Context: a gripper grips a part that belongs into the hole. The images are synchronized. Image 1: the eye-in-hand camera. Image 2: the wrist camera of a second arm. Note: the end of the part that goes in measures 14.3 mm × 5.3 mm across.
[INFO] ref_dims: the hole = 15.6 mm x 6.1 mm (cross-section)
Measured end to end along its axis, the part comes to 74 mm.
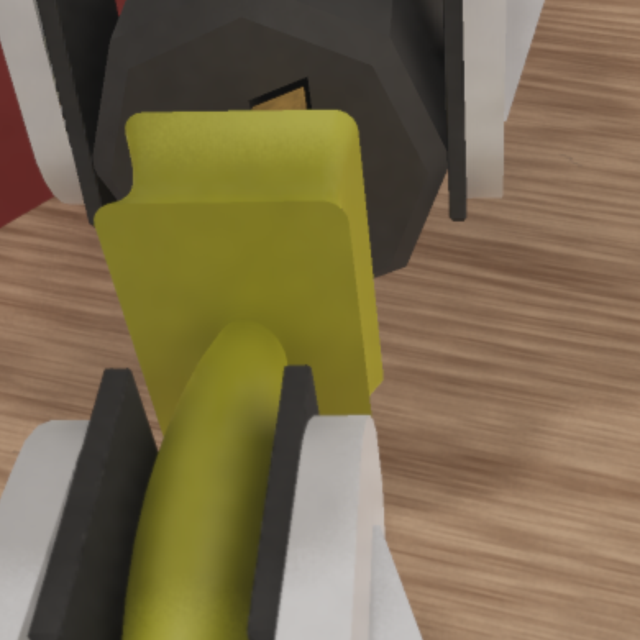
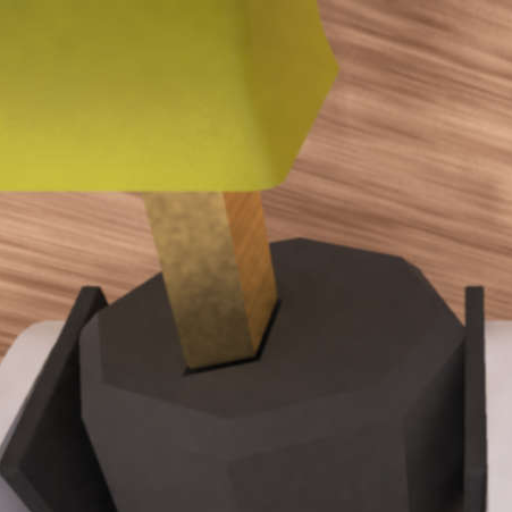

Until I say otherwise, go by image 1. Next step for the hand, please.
It's lined up and straight, so slide it straight in.
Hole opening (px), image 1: [287, 149]
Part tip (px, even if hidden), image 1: [287, 150]
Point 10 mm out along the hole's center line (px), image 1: [277, 207]
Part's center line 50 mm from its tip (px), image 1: [224, 524]
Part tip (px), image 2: [238, 327]
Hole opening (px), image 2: [239, 328]
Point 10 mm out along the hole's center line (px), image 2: [218, 227]
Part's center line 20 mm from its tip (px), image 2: [192, 104]
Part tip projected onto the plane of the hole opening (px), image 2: [239, 328]
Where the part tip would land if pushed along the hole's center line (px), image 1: [287, 149]
